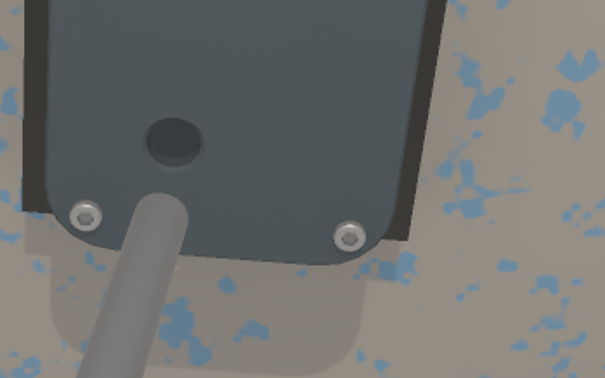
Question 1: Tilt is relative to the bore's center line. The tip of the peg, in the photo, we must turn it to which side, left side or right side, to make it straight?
left

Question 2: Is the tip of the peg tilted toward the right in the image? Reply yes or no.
yes

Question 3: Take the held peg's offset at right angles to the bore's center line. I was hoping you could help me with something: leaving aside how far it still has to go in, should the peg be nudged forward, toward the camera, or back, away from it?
back

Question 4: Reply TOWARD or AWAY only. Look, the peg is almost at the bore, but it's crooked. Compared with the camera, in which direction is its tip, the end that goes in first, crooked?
TOWARD

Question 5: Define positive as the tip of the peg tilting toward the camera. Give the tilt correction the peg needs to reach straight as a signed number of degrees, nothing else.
-2
